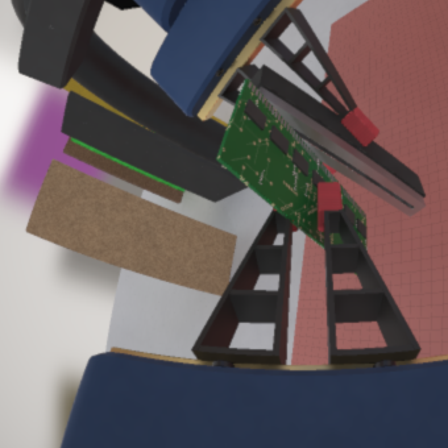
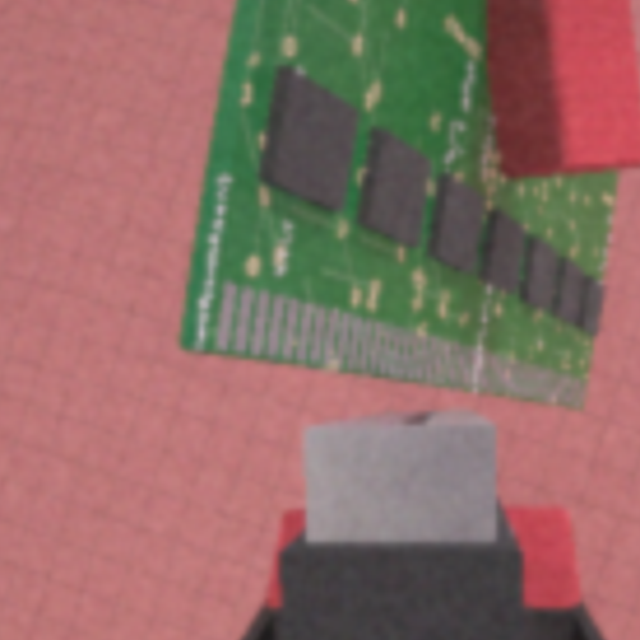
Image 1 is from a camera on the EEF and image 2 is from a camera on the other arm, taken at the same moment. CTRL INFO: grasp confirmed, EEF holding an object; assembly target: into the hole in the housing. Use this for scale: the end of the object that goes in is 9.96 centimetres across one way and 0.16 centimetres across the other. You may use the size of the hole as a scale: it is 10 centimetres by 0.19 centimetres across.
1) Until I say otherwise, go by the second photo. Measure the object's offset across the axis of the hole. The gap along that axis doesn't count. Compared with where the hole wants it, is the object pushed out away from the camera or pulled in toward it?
Pulled in
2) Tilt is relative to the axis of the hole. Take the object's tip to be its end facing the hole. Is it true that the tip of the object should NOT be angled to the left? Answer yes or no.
yes
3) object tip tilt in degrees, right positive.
-9.0
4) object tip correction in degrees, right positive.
9.0
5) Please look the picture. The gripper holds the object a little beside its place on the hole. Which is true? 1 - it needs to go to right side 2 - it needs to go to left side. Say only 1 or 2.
2
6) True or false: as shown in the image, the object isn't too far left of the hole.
True
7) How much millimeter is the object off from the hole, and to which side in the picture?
4.4 mm to the right
